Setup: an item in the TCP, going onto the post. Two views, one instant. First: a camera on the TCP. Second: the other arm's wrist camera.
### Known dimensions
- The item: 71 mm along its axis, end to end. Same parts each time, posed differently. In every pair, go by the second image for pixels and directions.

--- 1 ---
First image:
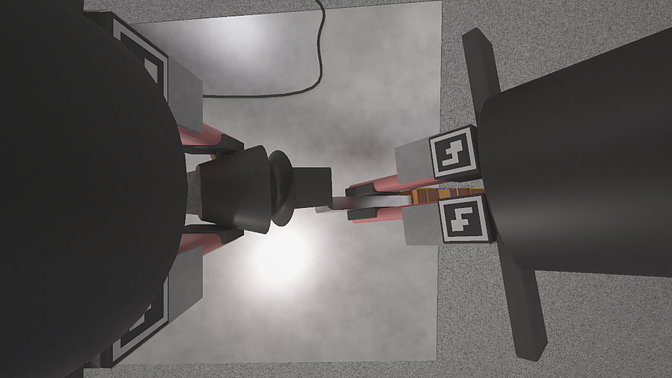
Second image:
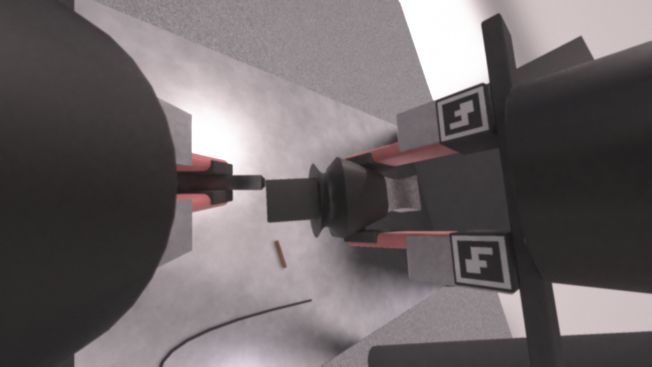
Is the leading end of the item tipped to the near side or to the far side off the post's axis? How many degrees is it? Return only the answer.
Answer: 0°

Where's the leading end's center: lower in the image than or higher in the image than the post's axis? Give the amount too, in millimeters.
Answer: lower, 10 mm

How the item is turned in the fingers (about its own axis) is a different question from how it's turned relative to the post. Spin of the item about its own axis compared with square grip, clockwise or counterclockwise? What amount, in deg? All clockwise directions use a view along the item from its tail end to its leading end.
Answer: 0°

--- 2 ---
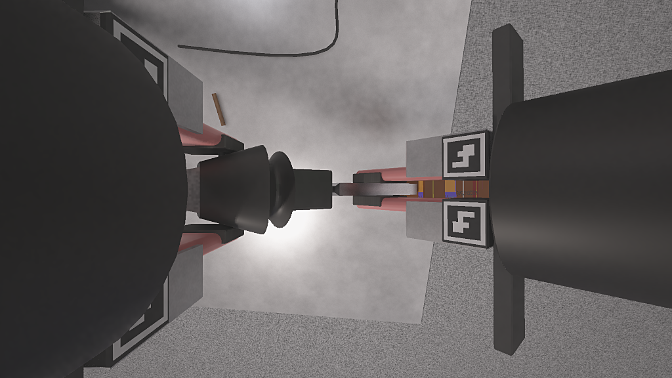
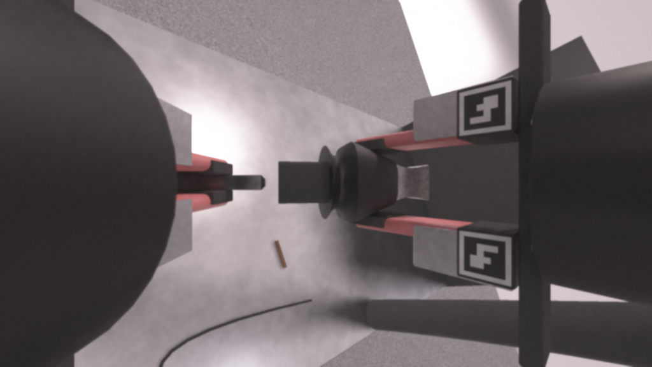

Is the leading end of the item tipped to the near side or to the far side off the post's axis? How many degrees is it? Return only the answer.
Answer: 0°

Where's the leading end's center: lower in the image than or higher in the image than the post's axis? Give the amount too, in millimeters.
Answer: 0 mm

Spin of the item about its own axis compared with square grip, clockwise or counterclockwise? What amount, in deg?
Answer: 0°

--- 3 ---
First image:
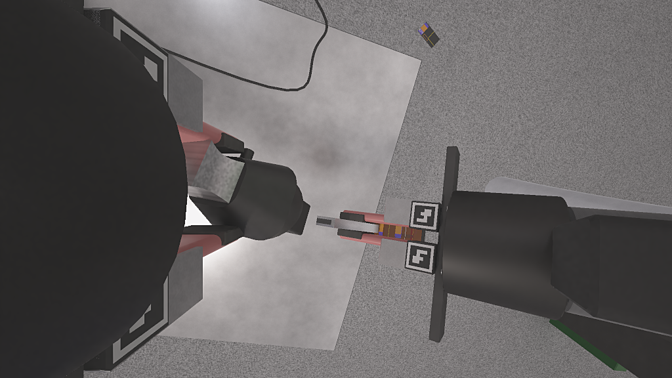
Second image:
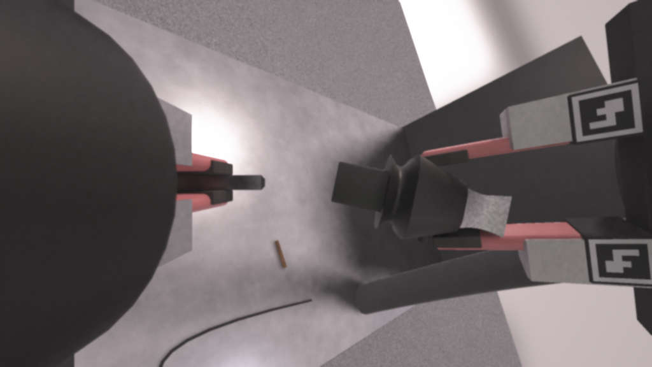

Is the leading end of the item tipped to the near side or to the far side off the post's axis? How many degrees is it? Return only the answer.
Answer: far side, 19°

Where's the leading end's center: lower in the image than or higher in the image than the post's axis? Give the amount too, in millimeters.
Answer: 0 mm

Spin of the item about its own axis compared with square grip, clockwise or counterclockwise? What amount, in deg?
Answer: clockwise, 7°

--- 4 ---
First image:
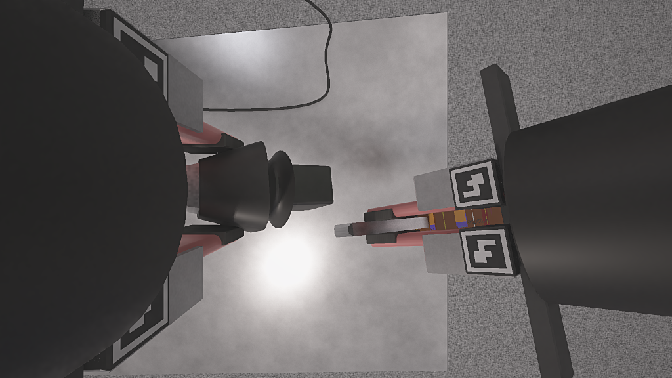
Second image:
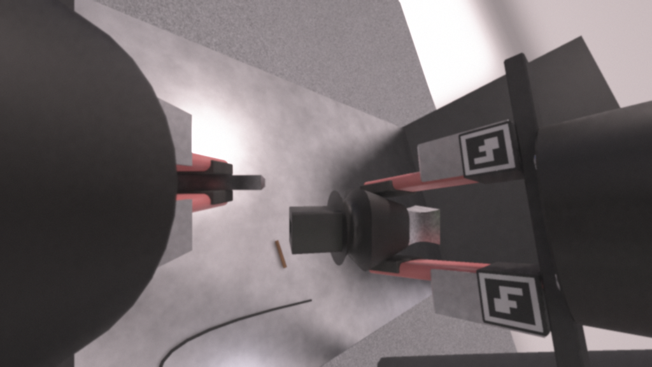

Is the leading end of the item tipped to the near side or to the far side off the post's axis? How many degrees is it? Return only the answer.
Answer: 0°

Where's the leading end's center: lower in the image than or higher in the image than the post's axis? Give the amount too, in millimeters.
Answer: lower, 21 mm

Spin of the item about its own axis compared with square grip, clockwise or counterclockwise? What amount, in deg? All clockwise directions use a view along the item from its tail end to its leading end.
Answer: counterclockwise, 10°

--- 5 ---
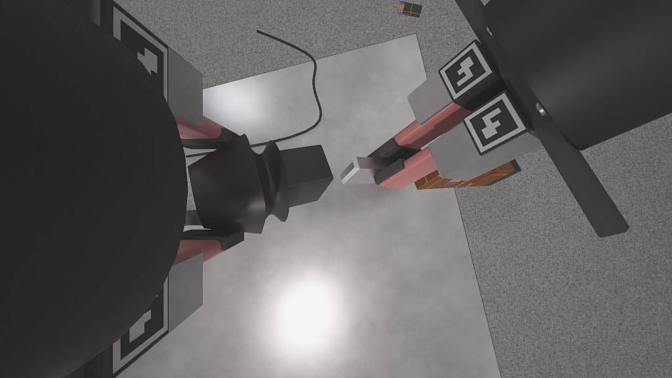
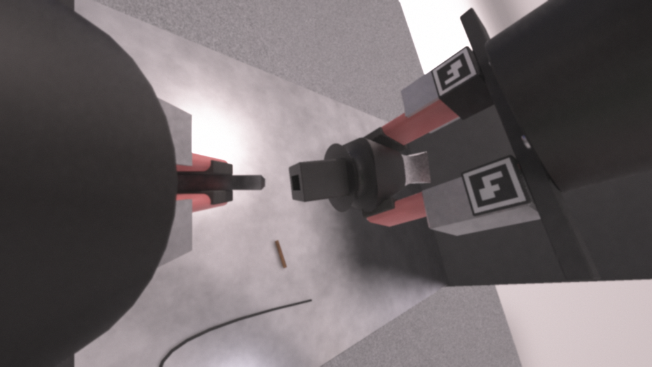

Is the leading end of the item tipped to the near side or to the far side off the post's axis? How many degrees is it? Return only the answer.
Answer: near side, 8°

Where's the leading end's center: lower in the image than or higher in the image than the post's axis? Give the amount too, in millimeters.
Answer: 0 mm

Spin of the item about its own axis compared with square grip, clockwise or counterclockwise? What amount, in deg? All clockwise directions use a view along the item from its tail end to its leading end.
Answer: counterclockwise, 23°
